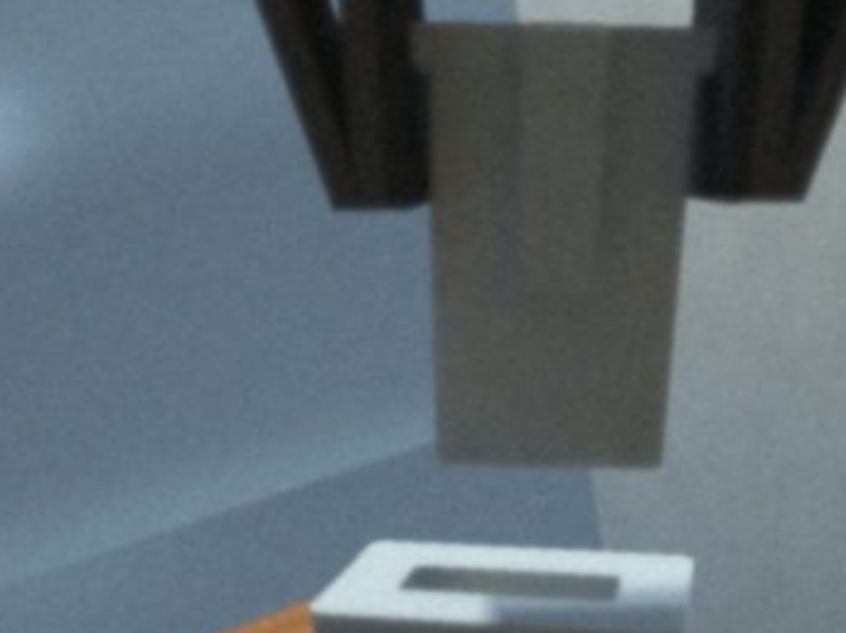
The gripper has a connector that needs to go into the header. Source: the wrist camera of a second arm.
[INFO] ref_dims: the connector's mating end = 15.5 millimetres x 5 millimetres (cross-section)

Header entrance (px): (510, 582)
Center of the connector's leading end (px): (547, 460)
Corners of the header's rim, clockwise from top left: (416, 564), (622, 575), (614, 602), (395, 589)
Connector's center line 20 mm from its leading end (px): (559, 118)
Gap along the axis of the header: 8 mm
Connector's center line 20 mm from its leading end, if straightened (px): (548, 118)
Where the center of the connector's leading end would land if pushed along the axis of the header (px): (547, 573)

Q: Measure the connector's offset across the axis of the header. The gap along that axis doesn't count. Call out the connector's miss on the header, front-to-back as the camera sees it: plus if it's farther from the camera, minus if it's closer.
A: +2 mm

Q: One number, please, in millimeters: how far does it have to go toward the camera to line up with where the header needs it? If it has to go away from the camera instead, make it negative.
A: +2 mm

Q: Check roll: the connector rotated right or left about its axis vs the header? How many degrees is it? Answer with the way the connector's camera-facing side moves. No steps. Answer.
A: Right, 11 degrees

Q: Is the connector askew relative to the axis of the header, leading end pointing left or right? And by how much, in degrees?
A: Left, 2 degrees

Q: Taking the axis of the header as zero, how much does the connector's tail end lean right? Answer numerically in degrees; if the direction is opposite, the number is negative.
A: 2

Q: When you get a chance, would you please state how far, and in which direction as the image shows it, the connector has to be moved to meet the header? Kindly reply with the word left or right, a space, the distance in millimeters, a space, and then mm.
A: left 3 mm

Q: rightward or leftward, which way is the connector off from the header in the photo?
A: rightward

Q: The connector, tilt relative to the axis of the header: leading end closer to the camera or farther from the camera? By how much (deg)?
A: Closer, 1 degree
